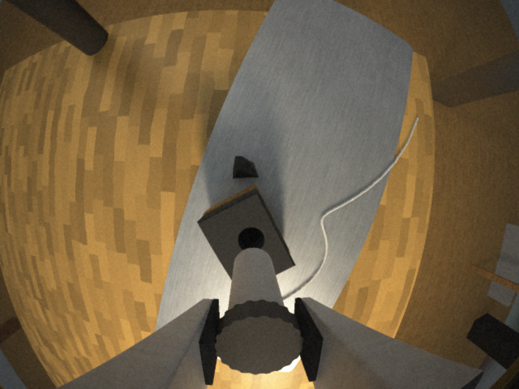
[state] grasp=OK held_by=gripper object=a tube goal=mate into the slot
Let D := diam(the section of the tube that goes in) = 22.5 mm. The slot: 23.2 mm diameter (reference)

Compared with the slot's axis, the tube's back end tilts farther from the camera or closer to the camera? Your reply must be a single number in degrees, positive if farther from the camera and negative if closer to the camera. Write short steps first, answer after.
Tip at (253, 264)
50 mm back along its center line: (256, 315)
If it were straight, that would be at (256, 315)
The difference has a component of 0.0 px closer to the camera
At about 1.99 px/mm, that's 0.0 / 1.99 = 0.0 mm
Its back end leans asin(0.0 / 50) = 0° that way
Answer: 0

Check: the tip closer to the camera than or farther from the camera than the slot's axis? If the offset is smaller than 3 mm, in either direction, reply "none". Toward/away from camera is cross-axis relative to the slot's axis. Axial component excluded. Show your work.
Tip at (253, 264), slot at (251, 240)
Gap along the axis ≈ 61.4 mm
Pushed straight in, it lands at (251, 236)
Its miss has a component of 4.1 px closer to the camera
Scale that way ≈ 1.11 px/mm
Offset = 4.1 / 1.11 = 3.7 mm
Answer: closer

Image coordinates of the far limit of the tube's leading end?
(254, 279)

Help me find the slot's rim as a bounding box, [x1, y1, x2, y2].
[237, 227, 264, 252]

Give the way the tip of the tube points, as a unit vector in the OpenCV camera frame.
[-0.05, -0.10, 0.99]

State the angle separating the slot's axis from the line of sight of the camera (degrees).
17
